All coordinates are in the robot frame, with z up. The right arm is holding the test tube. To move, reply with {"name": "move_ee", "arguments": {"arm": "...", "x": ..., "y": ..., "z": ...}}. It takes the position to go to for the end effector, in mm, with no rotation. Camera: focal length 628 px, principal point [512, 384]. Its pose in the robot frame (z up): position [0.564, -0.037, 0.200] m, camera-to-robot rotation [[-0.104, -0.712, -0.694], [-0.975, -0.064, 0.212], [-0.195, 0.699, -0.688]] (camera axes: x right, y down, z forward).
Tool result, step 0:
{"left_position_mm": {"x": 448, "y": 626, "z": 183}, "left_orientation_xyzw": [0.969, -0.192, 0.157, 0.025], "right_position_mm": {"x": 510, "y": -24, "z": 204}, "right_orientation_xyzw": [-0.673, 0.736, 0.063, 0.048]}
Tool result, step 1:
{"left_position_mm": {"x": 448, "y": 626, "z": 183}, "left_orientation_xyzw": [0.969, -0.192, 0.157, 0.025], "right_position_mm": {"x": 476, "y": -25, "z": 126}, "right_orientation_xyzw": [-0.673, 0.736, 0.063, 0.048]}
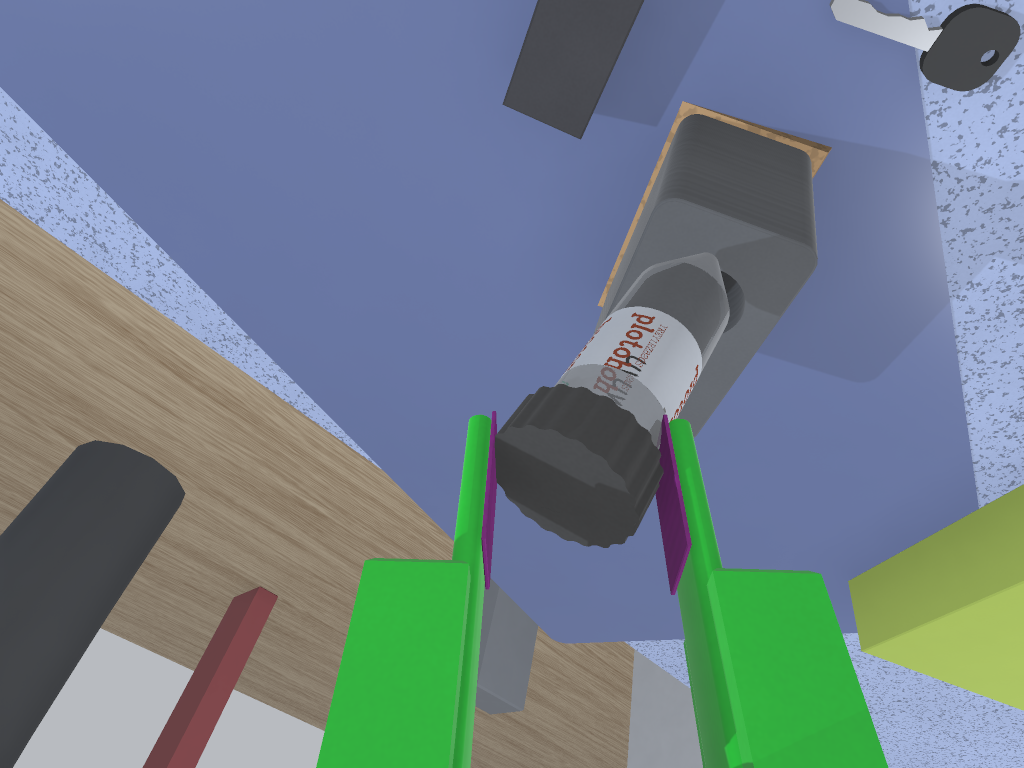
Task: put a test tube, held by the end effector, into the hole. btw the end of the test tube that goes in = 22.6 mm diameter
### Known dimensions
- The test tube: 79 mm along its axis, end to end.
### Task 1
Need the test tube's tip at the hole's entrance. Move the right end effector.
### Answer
{"name": "move_ee", "arguments": {"arm": "right", "x": 460, "y": -25, "z": 121}}
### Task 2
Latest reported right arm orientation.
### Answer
[-0.673, 0.736, 0.063, 0.048]
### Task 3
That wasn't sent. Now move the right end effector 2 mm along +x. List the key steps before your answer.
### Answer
Now at {"x": 476, "y": -25, "z": 126}
Move by {"x": 2, "y": 0, "z": 0}
x: 476 + 2 = 478
y: -25 + 0 = -25
z: 126 + 0 = 126
Answer: {"name": "move_ee", "arguments": {"arm": "right", "x": 478, "y": -25, "z": 126}}
